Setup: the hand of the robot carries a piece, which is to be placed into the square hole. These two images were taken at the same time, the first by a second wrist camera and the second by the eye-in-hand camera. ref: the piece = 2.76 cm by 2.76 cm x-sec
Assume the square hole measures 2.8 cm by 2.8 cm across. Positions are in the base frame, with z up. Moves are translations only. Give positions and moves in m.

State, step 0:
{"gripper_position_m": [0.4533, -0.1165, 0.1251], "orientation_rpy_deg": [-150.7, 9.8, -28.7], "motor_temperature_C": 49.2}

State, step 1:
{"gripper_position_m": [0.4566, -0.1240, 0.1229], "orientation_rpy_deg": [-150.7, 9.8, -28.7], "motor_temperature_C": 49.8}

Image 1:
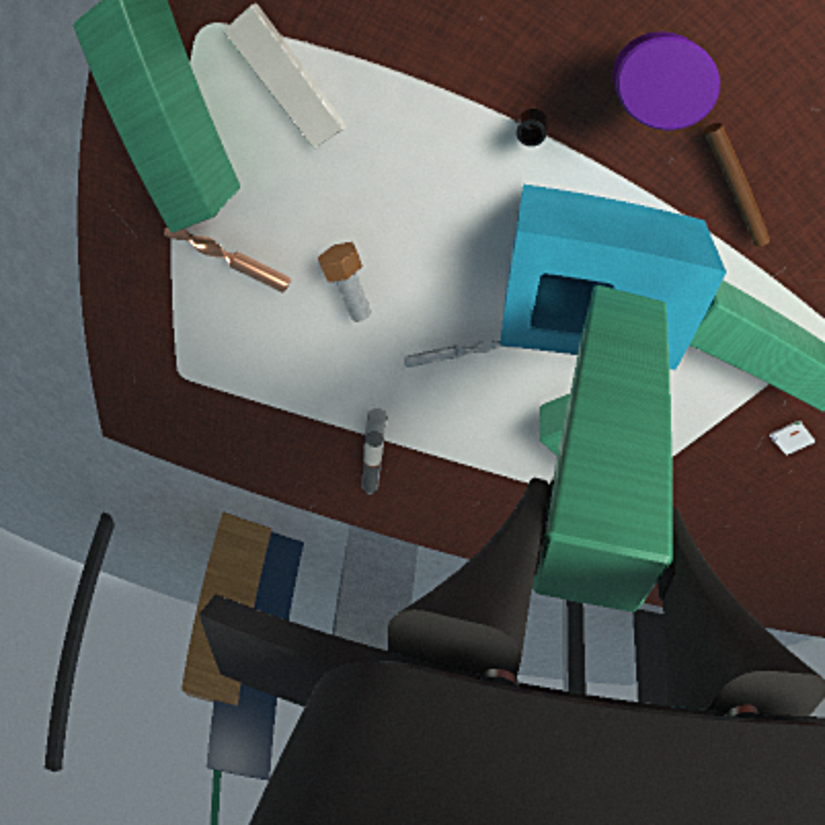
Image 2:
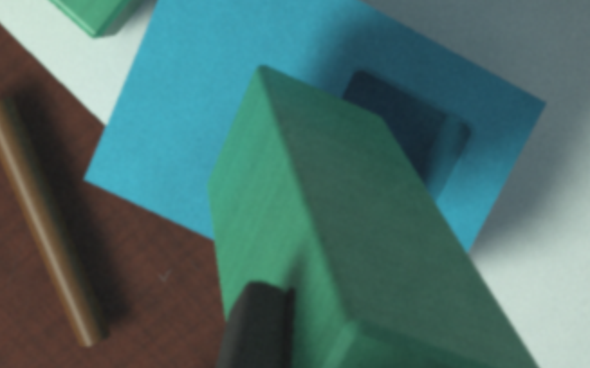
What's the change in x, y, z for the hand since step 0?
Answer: [0.0033, -0.0075, -0.0022]

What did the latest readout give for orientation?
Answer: [-150.7, 9.8, -28.7]
